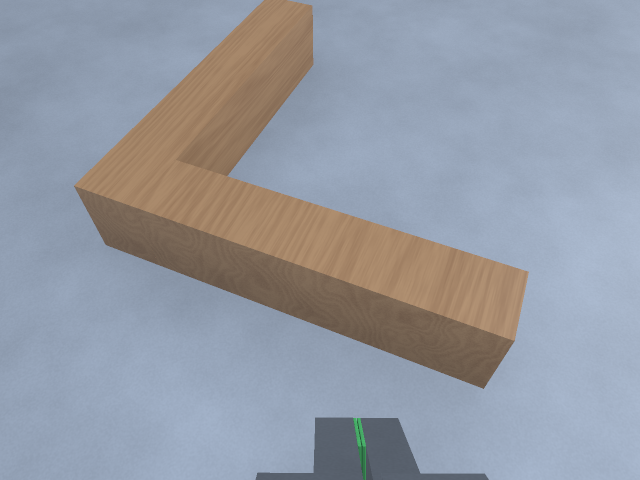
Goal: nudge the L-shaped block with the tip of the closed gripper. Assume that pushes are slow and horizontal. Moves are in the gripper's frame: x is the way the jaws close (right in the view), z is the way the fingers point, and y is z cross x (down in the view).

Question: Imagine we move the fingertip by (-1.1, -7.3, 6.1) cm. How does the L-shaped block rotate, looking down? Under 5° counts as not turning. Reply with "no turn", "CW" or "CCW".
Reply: CCW

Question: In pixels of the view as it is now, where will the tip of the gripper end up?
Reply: (318, 207)

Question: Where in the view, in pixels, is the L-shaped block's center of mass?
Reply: (260, 172)

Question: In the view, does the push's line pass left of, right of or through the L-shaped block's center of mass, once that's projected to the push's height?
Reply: Right of it

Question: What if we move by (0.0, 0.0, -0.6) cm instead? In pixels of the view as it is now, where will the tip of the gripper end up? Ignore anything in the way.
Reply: (358, 470)

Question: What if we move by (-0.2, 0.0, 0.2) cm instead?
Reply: (348, 454)
